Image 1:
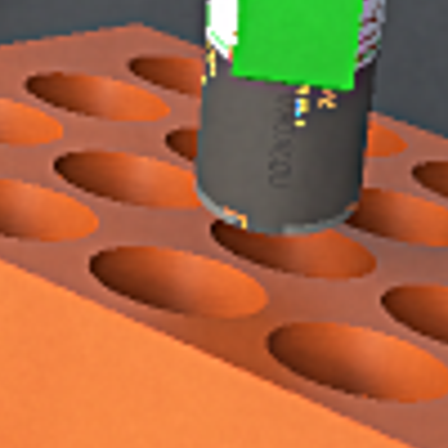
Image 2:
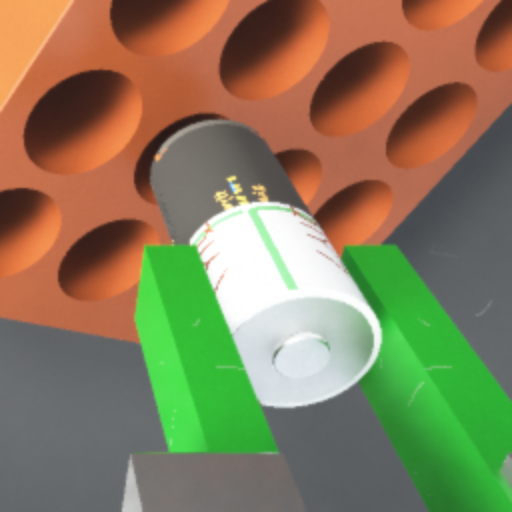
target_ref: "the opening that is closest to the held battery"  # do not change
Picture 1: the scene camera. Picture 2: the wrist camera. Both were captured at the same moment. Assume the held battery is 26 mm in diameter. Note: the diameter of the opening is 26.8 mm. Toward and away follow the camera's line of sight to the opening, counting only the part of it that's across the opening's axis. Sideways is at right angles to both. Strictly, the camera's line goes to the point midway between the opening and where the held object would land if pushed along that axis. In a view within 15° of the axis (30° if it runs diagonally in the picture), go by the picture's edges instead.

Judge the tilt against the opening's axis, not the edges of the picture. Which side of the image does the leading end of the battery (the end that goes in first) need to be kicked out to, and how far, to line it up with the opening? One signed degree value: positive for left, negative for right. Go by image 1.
5°
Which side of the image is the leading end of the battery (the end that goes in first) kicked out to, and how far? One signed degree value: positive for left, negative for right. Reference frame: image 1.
-5°
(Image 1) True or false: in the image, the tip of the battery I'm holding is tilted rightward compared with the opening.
True
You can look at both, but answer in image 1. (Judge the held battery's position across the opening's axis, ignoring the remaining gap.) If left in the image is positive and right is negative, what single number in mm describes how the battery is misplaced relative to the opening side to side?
+4 mm
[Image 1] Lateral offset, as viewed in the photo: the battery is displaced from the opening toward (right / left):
Left
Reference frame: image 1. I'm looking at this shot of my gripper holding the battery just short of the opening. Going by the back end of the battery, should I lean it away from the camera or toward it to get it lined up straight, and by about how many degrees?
Away from the camera, 17°
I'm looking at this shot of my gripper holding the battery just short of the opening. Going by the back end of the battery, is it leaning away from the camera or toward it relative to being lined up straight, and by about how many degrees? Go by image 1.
Toward the camera, 17°
